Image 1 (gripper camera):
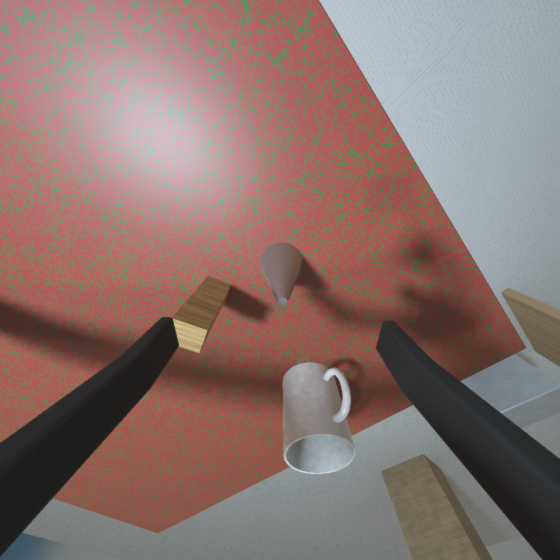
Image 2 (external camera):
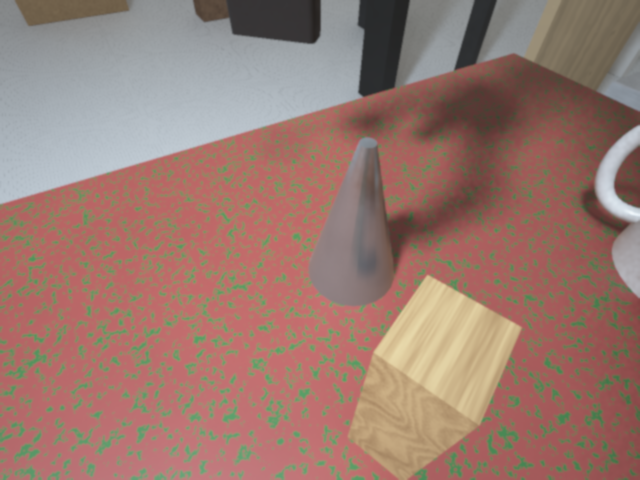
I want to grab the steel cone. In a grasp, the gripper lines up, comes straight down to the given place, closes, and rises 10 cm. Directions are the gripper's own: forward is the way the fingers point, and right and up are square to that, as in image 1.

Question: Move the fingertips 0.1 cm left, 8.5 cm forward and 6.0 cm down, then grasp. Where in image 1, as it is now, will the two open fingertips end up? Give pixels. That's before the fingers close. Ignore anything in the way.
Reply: (226, 326) and (328, 328)

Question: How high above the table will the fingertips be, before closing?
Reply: 7.4 cm

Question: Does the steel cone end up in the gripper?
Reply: No
